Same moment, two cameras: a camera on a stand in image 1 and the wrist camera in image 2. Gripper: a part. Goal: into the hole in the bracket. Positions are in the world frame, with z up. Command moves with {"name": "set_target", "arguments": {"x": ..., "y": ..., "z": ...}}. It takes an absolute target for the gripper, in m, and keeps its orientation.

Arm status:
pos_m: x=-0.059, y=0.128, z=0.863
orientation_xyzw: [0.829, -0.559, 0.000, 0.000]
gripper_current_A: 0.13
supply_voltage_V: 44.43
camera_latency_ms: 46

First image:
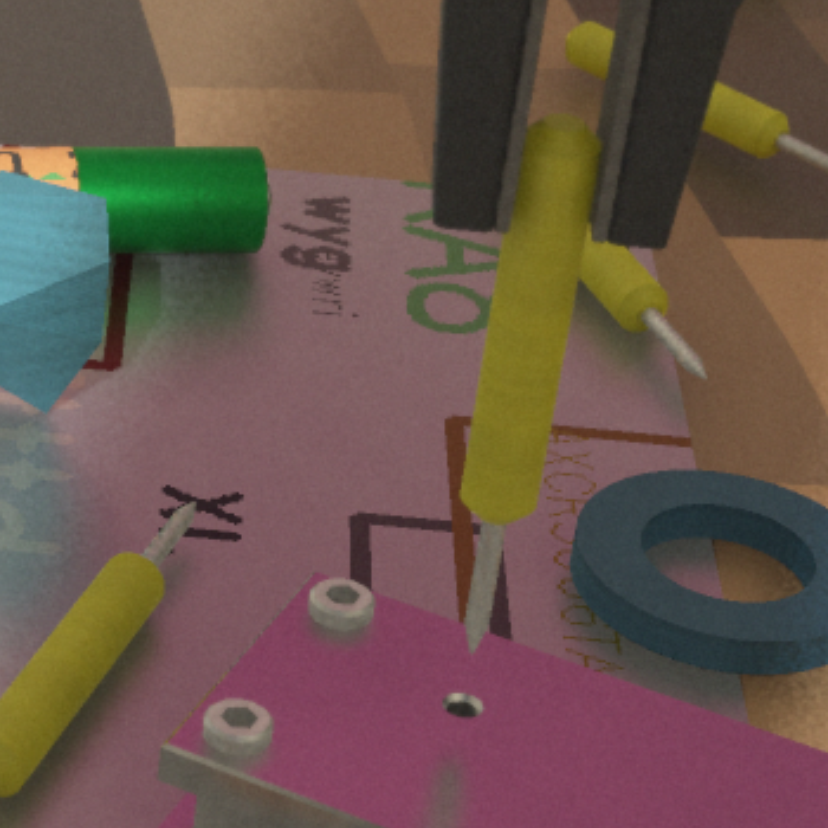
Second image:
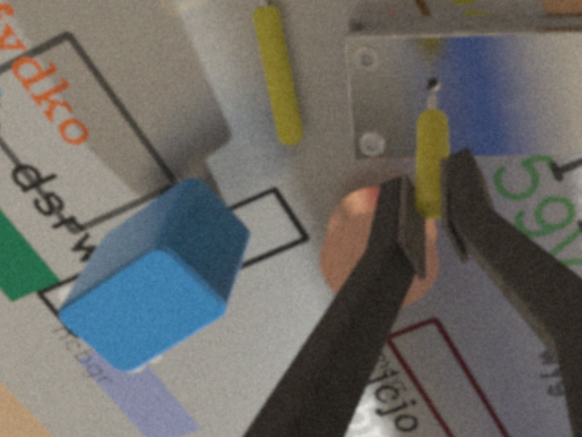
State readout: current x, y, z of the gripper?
x=-0.059, y=0.128, z=0.863

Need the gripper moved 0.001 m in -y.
{"name": "set_target", "arguments": {"x": -0.059, "y": 0.127, "z": 0.863}}
